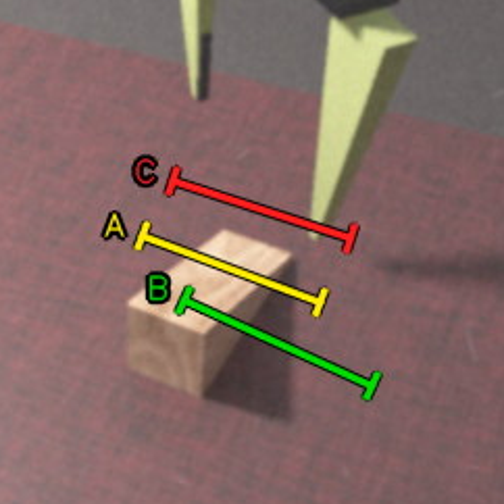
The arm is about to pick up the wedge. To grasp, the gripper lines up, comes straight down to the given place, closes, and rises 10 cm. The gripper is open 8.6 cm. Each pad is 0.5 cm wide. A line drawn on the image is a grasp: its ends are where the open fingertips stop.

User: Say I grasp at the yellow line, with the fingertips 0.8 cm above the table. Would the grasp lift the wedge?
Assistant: Yes
